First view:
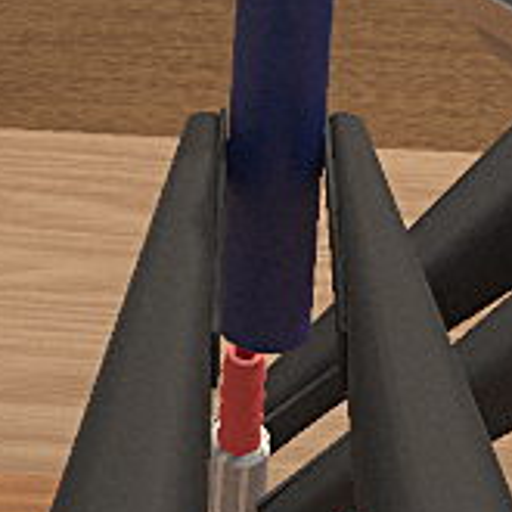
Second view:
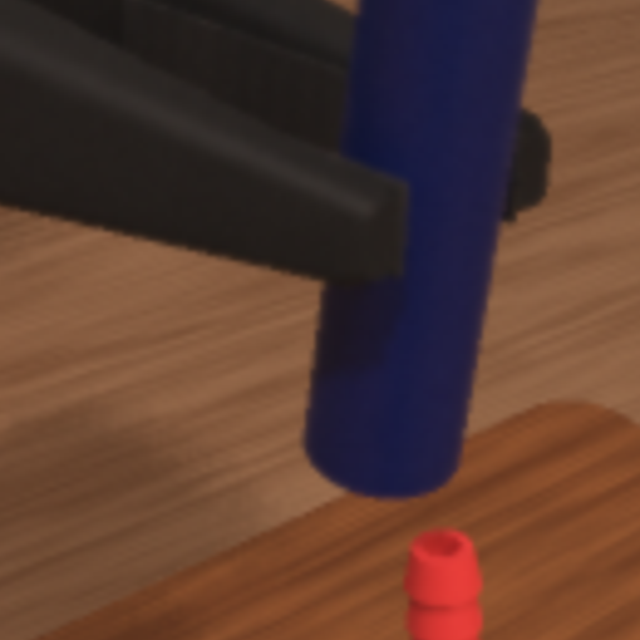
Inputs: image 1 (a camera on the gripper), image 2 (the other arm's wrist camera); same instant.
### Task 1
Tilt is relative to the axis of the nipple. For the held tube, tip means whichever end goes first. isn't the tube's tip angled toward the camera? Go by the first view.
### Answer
yes

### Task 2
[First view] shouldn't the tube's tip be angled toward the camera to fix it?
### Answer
no

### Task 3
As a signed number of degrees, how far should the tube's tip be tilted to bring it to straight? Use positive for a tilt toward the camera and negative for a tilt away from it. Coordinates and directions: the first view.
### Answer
-11°

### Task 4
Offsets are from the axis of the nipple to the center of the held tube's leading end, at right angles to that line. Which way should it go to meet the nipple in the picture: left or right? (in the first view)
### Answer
Left

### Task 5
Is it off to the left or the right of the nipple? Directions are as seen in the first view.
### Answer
right

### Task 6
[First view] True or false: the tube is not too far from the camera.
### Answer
True

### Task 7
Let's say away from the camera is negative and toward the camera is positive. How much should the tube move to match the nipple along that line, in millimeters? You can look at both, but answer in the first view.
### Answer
-3.7 mm

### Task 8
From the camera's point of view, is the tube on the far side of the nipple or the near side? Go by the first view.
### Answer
The near side
